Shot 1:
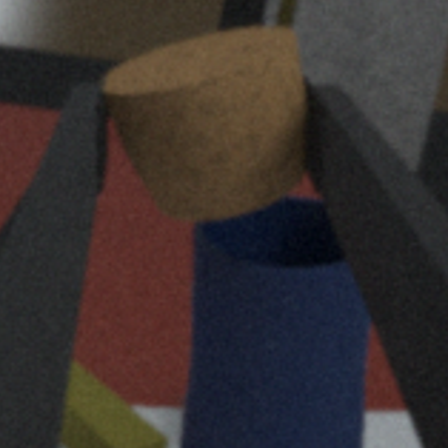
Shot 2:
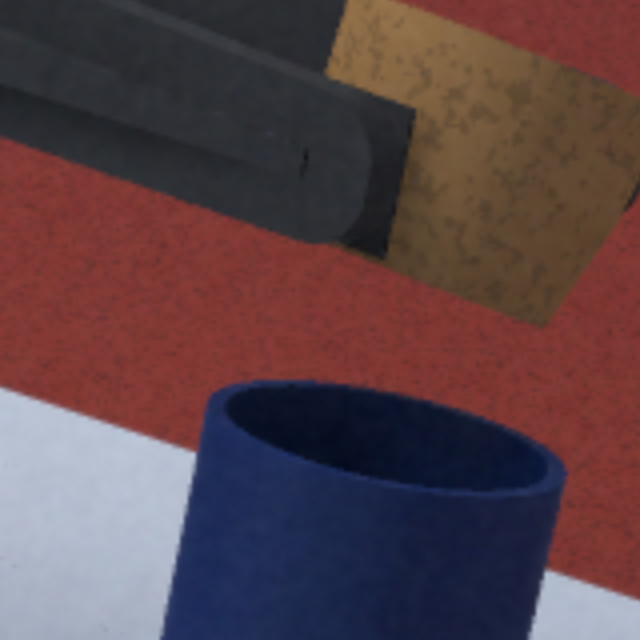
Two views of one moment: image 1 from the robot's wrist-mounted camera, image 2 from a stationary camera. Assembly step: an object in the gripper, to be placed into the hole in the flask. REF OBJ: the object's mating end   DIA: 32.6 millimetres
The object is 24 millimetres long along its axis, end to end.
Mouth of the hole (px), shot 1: (286, 230)
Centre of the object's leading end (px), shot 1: (230, 186)
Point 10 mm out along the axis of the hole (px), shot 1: (289, 182)
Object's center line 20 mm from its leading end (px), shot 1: (202, 80)
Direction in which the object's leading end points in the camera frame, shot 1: [0.26, 0.92, 0.28]
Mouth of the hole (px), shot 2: (387, 436)
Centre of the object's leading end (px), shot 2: (420, 279)
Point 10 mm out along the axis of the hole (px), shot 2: (408, 339)
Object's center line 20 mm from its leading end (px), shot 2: (495, 91)
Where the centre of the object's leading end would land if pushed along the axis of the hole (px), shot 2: (394, 400)
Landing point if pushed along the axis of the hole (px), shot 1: (228, 251)

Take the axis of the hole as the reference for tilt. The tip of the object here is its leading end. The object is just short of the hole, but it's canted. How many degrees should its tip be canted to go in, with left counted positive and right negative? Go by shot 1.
+15°

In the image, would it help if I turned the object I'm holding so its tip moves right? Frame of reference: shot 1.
No

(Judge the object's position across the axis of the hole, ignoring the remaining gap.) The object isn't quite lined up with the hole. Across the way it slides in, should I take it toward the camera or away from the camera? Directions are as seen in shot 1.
away

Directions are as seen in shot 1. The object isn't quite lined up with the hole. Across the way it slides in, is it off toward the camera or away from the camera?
toward

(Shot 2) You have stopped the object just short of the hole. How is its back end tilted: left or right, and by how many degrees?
Right, 10°
